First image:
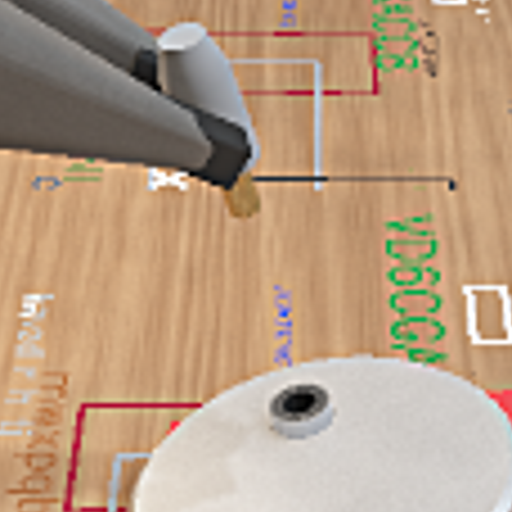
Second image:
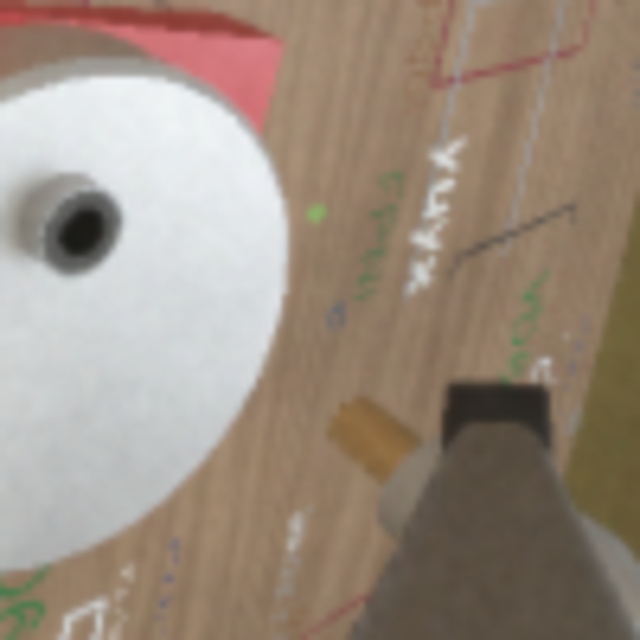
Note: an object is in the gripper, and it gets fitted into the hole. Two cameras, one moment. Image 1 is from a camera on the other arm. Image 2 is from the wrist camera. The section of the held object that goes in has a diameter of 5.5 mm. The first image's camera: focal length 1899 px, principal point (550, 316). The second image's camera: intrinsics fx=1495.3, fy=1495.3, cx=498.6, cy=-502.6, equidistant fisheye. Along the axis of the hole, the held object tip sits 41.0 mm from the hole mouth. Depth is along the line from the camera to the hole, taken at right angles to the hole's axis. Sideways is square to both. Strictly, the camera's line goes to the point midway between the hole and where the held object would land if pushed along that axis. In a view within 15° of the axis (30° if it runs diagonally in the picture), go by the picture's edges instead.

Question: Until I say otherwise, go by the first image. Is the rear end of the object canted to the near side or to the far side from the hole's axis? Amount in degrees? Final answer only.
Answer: Near side, 5 deg
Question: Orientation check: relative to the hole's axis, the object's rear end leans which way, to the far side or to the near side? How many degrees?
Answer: Near side, 5 deg
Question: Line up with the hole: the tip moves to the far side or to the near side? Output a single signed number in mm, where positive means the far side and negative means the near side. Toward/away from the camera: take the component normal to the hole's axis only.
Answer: +0.1
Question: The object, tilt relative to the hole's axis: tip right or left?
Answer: Right
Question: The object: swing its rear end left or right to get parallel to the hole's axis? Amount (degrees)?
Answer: Right, 6 deg
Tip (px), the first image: (246, 211)
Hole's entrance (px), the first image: (299, 402)
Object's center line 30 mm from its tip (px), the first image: (190, 62)
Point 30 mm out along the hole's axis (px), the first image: (266, 264)
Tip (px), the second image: (346, 416)
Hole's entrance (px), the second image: (82, 232)
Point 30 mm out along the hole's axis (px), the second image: (271, 359)
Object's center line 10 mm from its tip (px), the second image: (421, 478)
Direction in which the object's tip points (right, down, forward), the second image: [-0.68, -0.13, 0.72]
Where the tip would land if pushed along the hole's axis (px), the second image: (73, 235)
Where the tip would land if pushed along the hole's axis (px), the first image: (293, 404)
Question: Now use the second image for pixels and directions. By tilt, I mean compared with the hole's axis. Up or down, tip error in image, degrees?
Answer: Up 7°
